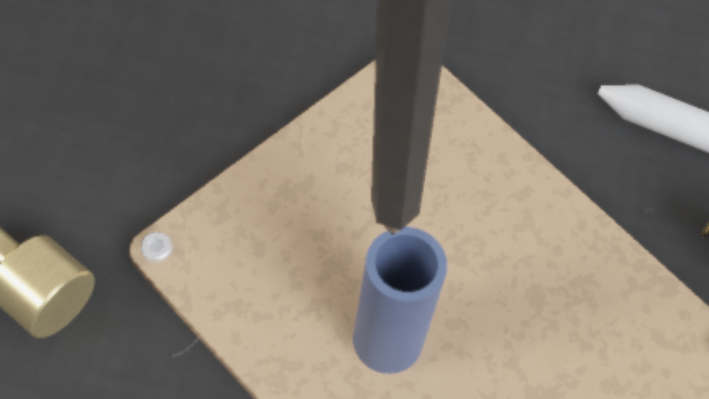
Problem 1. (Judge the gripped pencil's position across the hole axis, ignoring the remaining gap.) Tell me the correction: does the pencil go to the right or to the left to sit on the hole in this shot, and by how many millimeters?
To the right, 3.6 millimeters

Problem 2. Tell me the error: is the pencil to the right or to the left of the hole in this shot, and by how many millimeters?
To the left, 3.6 millimeters

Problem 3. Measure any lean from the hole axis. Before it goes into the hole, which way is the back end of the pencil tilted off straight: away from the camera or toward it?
The back end is tilted 8° toward the camera.

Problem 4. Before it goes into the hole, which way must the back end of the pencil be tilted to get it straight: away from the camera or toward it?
The back end must be tilted 8° away from the camera.

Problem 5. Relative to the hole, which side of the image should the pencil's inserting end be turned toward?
Left

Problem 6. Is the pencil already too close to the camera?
No

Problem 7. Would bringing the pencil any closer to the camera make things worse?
No

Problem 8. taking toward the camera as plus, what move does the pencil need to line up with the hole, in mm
+4.2 mm
